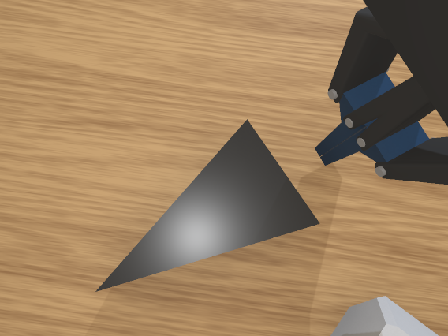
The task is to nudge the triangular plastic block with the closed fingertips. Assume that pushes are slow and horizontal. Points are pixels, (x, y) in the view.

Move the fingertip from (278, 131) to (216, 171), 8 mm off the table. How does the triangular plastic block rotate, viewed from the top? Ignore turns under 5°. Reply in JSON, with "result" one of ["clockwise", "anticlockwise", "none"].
{"result": "anticlockwise"}
